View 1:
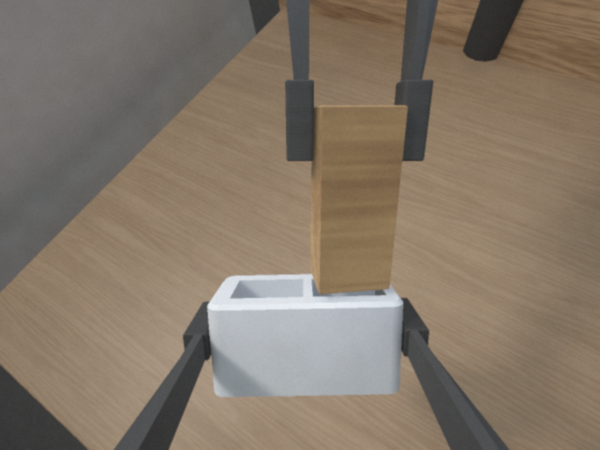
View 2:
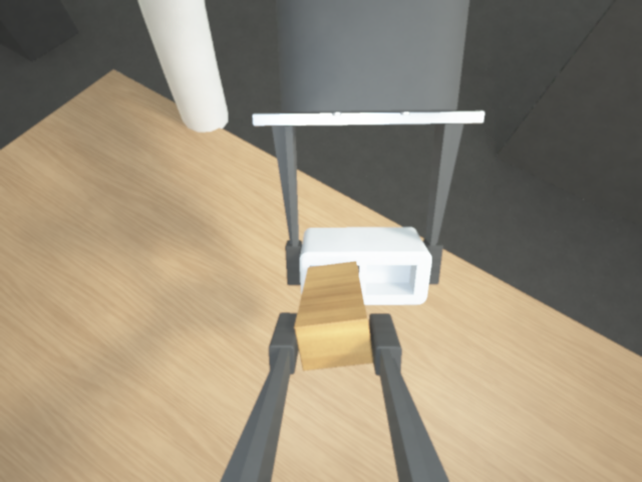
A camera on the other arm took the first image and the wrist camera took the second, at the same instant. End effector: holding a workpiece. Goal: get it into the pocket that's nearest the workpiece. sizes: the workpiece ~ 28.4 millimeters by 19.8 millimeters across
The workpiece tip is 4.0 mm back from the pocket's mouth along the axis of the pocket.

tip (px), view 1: (347, 280)
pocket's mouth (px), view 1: (346, 286)
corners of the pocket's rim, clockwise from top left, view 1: (311, 278), (375, 277), (386, 295), (312, 296)
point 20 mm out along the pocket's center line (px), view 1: (346, 241)
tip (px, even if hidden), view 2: (334, 279)
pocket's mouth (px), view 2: (334, 280)
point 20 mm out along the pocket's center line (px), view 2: (335, 299)
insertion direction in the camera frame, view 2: [0.01, -0.42, 0.91]
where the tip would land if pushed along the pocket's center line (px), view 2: (334, 275)
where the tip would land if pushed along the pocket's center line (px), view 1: (347, 289)

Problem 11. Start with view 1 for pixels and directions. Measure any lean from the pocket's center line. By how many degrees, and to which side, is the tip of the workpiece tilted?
2.4° to the left

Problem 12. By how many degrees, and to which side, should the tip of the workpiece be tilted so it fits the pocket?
2.4° to the right

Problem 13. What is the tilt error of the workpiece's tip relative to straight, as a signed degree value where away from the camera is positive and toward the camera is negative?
+8.6°

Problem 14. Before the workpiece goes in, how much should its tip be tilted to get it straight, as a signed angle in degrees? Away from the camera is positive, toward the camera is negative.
-8.6°

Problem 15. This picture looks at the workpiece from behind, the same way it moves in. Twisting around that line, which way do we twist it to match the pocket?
Clockwise.

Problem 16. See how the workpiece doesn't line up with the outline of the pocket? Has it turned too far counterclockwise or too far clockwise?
counterclockwise

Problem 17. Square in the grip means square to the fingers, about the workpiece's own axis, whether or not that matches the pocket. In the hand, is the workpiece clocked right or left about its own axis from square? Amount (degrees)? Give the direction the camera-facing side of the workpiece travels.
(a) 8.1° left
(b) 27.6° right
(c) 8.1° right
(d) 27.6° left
c

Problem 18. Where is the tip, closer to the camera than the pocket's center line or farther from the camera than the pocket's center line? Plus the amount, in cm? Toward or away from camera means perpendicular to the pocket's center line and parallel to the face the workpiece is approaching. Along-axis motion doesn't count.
closer, 0.32 cm

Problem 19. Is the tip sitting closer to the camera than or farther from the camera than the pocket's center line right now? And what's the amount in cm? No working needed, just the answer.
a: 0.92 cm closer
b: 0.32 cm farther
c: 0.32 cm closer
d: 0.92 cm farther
c
